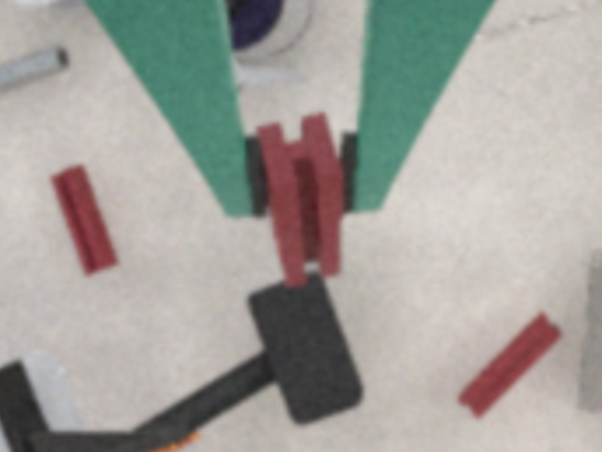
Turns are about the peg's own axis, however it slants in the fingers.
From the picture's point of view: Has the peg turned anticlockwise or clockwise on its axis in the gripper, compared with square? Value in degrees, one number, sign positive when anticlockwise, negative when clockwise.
12
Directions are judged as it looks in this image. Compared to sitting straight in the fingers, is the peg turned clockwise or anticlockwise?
anticlockwise
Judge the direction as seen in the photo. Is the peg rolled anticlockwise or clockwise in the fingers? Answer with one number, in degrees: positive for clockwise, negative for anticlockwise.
-12
